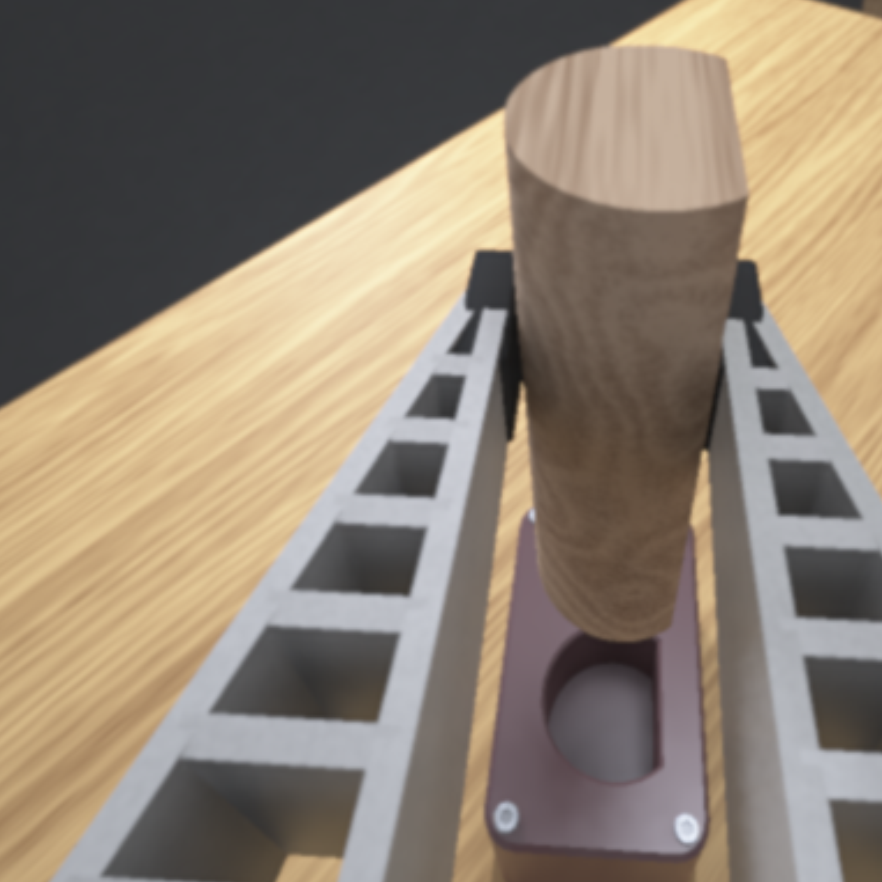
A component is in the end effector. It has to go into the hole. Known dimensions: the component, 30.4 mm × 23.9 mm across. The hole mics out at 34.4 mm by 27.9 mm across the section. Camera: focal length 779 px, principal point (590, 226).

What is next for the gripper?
It's lined up and straight, so push it straight in.
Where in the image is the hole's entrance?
(615, 697)
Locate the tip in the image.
(621, 552)
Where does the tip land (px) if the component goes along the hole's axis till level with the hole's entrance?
(611, 698)
